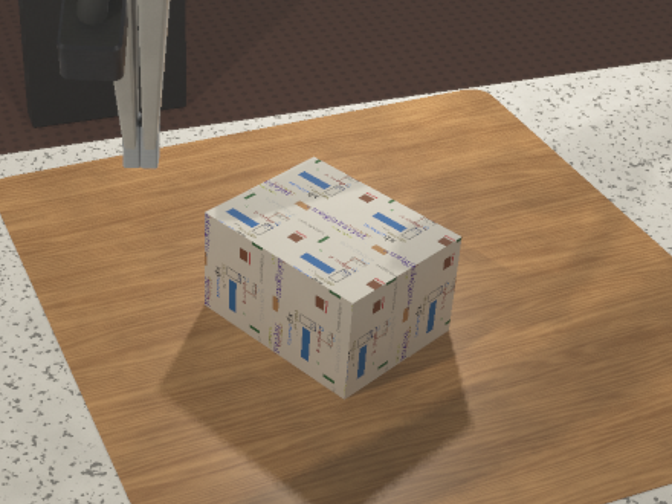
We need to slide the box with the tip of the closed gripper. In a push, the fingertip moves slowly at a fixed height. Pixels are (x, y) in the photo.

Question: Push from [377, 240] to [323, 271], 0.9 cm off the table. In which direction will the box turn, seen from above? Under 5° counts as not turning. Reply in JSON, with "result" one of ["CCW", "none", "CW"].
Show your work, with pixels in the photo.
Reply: In the photo, it goes mostly left.
The center of mass is at [328, 272]. Projected to the push's height, it's at [326, 306].
The push's line passes above the center of mass.
Pushing left, above the center of mass, turns it counterclockwise.
Answer: {"result": "CCW"}
